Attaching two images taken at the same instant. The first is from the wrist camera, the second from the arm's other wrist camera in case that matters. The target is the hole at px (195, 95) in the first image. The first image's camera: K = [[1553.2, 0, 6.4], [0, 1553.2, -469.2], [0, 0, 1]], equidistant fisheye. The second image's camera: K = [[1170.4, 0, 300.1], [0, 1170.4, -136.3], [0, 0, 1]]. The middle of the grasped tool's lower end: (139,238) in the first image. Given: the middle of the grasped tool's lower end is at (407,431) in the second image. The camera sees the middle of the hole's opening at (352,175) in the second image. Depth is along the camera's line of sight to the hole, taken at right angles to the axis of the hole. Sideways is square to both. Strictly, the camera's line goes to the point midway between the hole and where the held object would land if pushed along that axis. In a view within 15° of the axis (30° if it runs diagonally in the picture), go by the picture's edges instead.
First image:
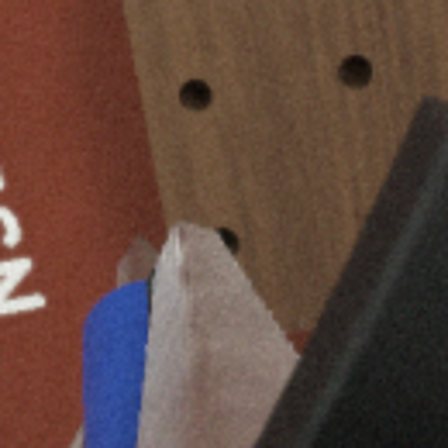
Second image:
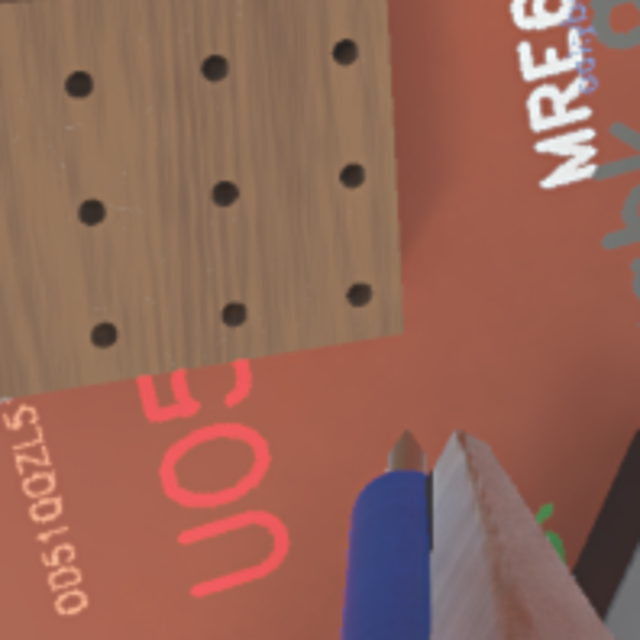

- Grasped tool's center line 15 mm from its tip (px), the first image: (145,297)
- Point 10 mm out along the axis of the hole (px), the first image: (183,111)
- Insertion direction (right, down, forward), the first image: [0.32, 0.07, 0.95]
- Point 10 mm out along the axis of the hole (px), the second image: (363,195)
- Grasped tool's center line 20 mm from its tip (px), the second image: (407,508)
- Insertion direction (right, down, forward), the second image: [-0.18, -0.15, 0.97]
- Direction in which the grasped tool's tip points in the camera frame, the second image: [0.09, -0.02, 1.00]
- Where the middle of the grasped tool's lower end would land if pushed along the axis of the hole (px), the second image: (305,197)
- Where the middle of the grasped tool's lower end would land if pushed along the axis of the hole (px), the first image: (253,68)

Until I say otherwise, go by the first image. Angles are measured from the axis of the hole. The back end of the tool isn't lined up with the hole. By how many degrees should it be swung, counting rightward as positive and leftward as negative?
-17°

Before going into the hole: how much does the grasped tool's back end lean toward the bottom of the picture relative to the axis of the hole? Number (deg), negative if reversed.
6

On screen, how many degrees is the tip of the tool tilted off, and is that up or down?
6°, up

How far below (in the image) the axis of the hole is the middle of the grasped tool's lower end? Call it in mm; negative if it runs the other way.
-5.4

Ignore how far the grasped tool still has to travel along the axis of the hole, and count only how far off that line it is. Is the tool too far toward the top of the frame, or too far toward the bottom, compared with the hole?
Too far toward the top

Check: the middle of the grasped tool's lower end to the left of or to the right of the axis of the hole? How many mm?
9.8 mm right
